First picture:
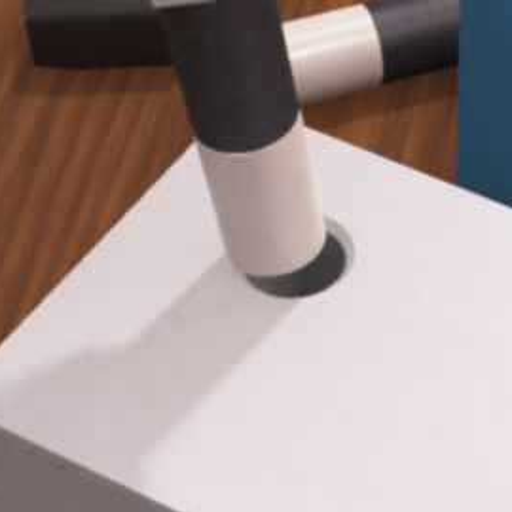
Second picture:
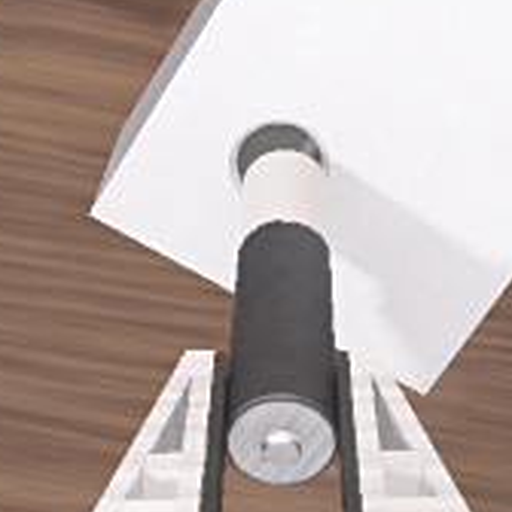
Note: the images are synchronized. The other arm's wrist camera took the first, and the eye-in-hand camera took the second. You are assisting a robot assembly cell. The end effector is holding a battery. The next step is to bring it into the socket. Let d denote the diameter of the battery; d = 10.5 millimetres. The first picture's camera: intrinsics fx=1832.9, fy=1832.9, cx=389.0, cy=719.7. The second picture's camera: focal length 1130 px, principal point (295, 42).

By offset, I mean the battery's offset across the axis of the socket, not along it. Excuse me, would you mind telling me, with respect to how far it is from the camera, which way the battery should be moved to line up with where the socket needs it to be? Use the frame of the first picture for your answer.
Farther from the camera
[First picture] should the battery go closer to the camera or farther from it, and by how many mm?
farther from the camera, 0.6 mm
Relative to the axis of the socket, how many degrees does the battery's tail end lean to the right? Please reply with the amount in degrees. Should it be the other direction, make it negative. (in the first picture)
-7
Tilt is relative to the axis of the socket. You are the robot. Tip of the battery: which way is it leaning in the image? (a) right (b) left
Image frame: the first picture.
a
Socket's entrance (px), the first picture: (293, 253)
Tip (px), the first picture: (275, 242)
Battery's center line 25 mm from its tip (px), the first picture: (225, 35)
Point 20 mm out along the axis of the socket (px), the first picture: (282, 94)
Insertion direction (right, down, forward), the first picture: [0.01, 0.54, 0.84]
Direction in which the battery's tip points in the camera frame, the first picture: [0.13, 0.54, 0.83]
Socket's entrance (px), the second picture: (279, 165)
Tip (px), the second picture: (285, 185)
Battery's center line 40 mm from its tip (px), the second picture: (281, 411)
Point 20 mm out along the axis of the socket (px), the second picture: (278, 238)
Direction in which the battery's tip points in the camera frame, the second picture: [0.00, -0.41, 0.91]
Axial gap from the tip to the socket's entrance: 0.23 cm
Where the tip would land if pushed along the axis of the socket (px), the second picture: (285, 178)
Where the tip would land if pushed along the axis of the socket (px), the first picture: (277, 259)
